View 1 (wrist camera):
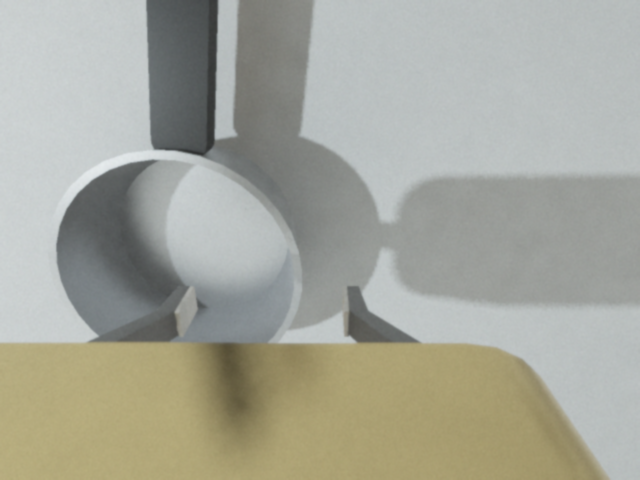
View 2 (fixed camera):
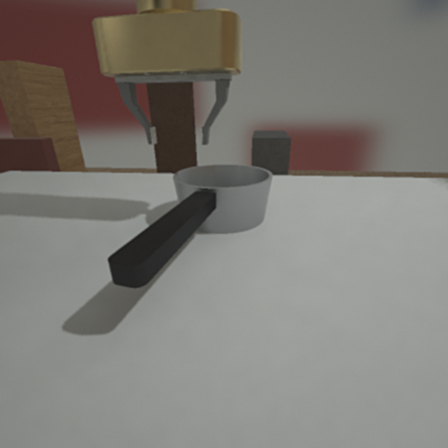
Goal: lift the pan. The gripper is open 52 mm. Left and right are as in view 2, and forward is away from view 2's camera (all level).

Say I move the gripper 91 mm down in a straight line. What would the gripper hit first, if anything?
The pan
